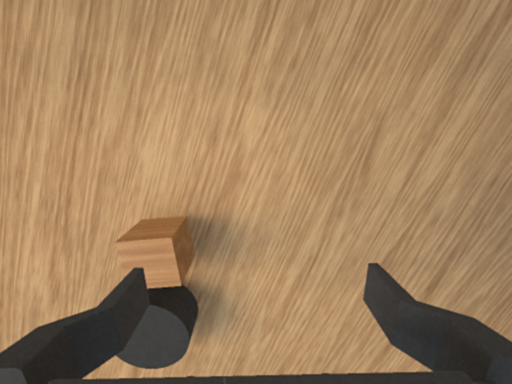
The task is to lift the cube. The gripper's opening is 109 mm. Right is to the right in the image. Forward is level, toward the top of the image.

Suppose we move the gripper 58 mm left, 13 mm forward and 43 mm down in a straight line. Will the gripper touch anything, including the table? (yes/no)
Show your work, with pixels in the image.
Path of the gripper's tip: [256, 284] to [168, 224]
Height above the table: 68 mm to 25 mm
Nothing is in the way.
Answer: no
